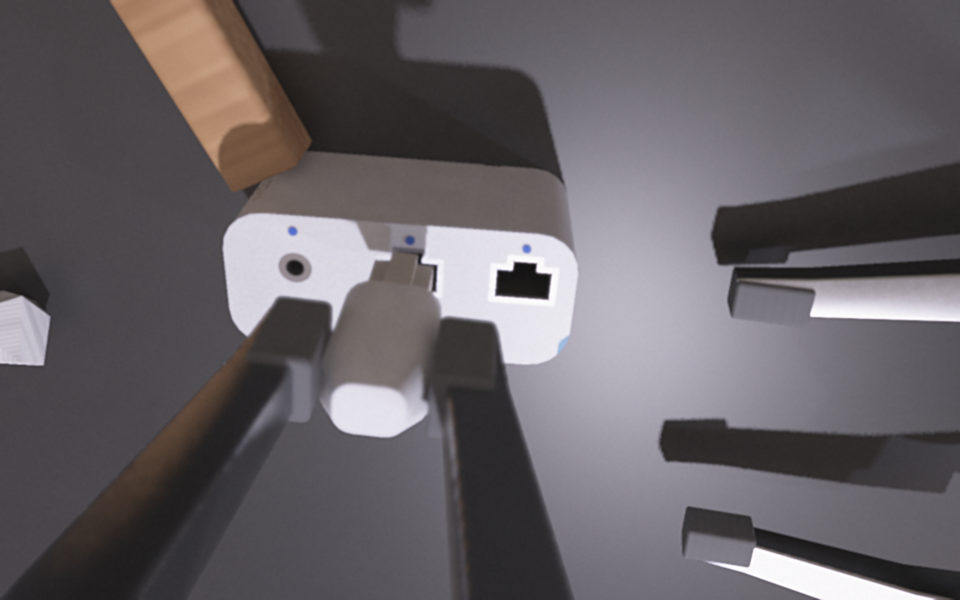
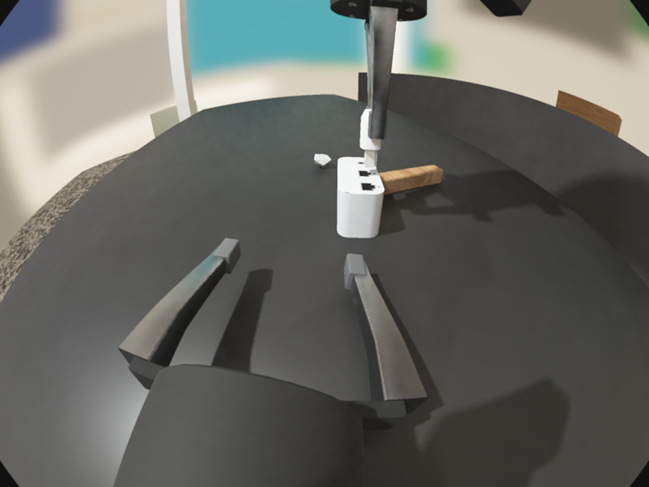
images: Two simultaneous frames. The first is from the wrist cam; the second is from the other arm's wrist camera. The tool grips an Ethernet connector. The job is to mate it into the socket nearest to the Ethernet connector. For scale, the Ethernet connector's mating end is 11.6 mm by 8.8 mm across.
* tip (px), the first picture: (403, 276)
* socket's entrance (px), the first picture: (409, 276)
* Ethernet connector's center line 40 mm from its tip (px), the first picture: (371, 399)
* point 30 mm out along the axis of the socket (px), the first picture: (389, 357)
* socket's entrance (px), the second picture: (363, 173)
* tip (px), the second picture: (368, 165)
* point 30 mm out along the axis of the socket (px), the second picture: (365, 136)
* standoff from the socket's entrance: 7.0 mm
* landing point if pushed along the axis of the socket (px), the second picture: (368, 173)
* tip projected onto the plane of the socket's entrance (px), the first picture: (407, 260)
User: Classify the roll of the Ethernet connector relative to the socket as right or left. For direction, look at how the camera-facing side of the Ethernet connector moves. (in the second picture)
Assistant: left
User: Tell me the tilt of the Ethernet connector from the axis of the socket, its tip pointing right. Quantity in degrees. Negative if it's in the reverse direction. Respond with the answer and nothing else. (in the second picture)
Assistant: 0.0
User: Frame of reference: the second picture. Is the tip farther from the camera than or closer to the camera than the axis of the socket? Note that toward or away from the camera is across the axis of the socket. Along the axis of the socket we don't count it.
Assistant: farther
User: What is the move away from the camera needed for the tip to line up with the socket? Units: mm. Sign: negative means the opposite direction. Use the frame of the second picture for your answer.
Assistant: -1.0
